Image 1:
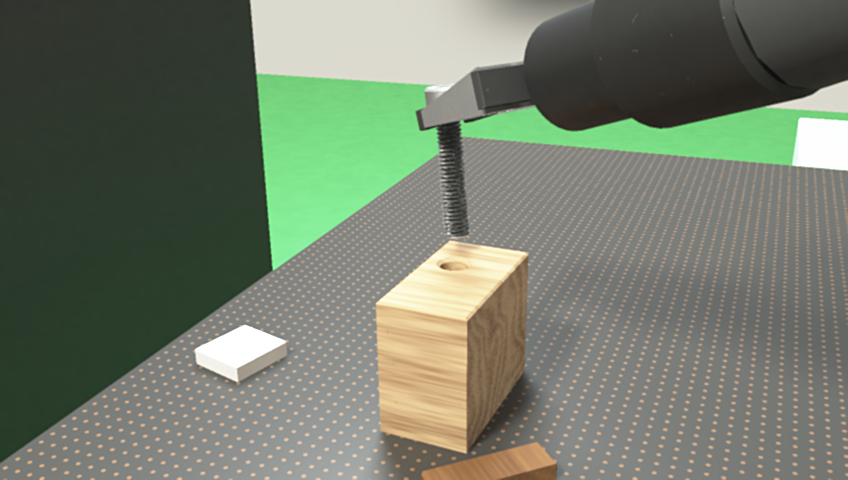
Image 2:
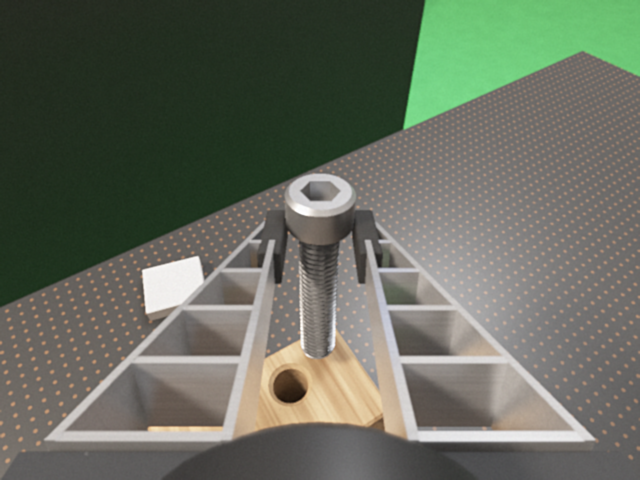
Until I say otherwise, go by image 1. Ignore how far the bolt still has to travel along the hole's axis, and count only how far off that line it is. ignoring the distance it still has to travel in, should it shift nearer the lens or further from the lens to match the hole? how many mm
nearer the lens, 19.1 mm

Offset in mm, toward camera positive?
-19.1 mm

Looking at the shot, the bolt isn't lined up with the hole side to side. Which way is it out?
Right

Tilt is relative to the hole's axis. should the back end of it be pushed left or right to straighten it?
right

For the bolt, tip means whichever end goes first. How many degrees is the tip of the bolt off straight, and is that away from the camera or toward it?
8°, toward the camera

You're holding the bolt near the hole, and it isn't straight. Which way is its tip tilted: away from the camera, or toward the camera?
toward

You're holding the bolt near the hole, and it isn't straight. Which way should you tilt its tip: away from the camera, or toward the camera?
away
